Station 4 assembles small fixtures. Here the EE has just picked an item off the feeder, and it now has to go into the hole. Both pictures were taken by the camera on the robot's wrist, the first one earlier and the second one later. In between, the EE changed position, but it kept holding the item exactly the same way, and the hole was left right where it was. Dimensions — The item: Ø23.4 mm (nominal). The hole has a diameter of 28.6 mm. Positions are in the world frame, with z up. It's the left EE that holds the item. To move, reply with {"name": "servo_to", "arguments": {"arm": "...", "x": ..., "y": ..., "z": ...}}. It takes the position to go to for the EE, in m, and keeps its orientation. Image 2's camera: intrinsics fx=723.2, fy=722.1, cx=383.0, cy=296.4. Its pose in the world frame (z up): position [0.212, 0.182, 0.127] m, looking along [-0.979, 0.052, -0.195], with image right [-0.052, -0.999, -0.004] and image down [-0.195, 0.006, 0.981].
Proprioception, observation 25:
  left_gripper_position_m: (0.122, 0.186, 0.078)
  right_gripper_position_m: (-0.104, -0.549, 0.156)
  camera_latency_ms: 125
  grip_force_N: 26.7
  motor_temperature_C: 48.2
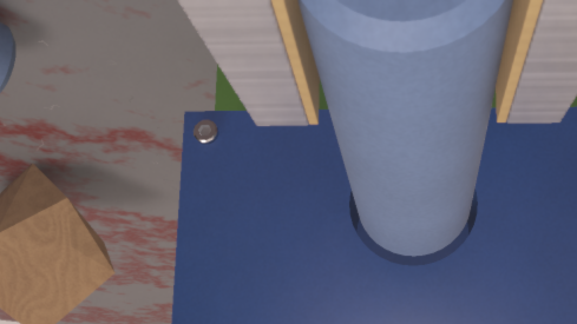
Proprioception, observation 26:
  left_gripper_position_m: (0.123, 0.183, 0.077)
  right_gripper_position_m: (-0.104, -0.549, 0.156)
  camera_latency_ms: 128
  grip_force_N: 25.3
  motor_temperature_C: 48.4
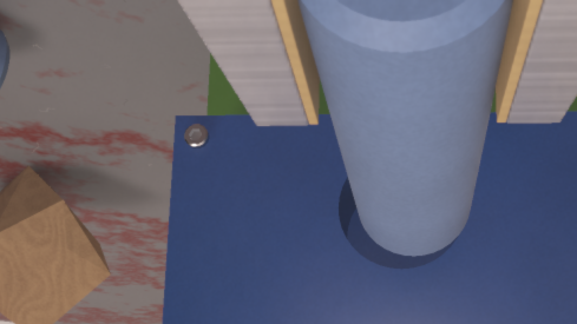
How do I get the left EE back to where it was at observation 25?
{"name": "servo_to", "arguments": {"arm": "left", "x": 0.122, "y": 0.186, "z": 0.078}}

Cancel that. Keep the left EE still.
{"name": "servo_to", "arguments": {"arm": "left", "x": 0.123, "y": 0.183, "z": 0.077}}
